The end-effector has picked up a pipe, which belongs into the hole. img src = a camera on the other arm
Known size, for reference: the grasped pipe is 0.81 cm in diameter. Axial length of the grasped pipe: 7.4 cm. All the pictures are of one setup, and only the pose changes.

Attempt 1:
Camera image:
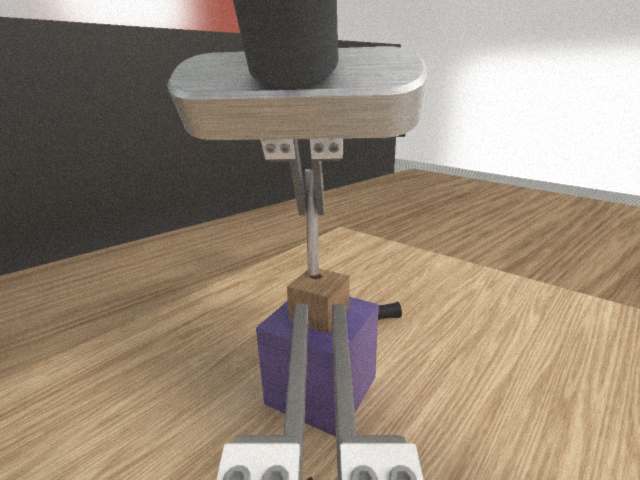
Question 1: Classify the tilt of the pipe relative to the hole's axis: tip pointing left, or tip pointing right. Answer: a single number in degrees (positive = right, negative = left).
-0.5

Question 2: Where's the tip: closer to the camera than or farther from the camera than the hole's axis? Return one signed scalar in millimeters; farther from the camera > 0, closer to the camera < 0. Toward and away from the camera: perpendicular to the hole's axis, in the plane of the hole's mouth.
1.2

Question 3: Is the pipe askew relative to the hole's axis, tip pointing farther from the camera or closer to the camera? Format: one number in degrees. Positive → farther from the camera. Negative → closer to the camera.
-0.2

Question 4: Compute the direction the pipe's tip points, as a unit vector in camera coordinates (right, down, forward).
[0.02, 0.92, 0.38]

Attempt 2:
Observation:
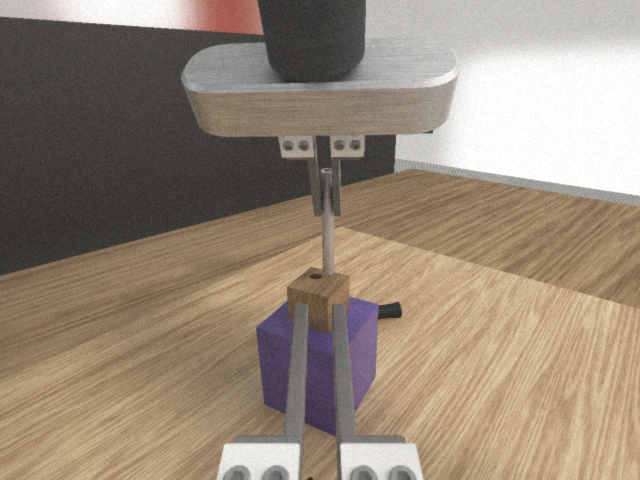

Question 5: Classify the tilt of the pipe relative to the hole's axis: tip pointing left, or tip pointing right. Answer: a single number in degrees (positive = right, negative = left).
-0.2

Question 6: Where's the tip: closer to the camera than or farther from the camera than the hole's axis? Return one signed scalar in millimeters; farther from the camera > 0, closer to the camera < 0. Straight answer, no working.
-3.6

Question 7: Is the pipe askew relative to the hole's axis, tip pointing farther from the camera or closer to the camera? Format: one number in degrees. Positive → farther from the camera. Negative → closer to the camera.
7.0

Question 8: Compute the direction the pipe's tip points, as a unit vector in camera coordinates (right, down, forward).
[0.02, 0.87, 0.50]
